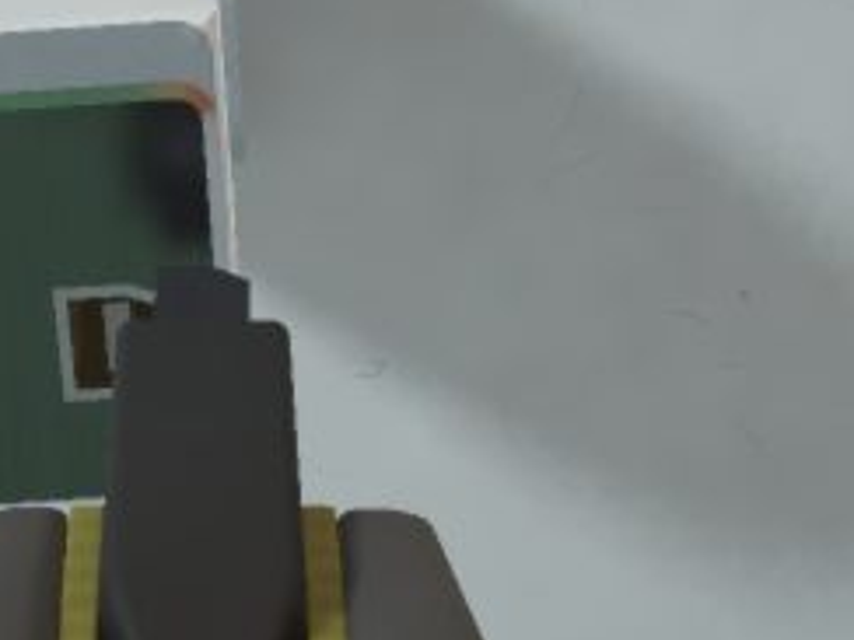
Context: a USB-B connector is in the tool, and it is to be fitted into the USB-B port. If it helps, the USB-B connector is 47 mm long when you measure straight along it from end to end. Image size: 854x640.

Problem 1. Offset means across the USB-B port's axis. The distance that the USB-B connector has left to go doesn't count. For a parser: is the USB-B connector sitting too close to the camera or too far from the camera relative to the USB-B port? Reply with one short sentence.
It is too close to the camera.
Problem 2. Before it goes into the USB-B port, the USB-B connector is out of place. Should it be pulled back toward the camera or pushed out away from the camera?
Pushed out
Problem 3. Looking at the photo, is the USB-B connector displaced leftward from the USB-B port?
No
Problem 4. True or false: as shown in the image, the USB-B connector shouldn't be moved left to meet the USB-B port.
False
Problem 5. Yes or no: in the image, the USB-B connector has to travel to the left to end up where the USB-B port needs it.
Yes
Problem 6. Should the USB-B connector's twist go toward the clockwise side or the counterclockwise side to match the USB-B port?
counterclockwise
